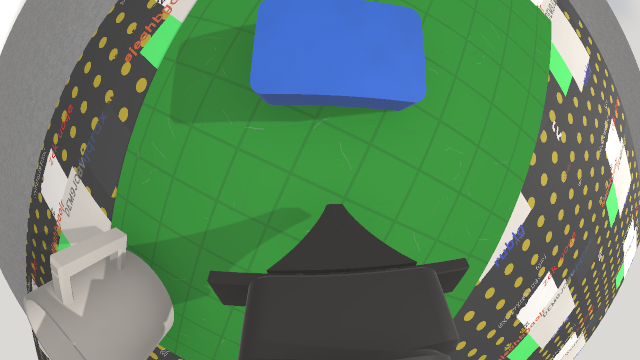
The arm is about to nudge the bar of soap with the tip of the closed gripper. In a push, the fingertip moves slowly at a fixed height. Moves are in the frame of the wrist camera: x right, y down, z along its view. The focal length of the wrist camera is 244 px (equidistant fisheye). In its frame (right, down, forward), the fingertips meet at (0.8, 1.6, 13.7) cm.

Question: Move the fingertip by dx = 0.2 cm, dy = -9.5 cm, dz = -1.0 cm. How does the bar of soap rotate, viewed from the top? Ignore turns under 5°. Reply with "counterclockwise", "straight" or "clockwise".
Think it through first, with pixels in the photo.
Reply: The push goes from (334, 208) to (337, 44).
In the photo, it goes mostly up.
The center of mass is at (339, 52).
The push's line passes through the center of mass.
Pushing up, through the center of mass, slides it with almost no turn.
Answer: straight
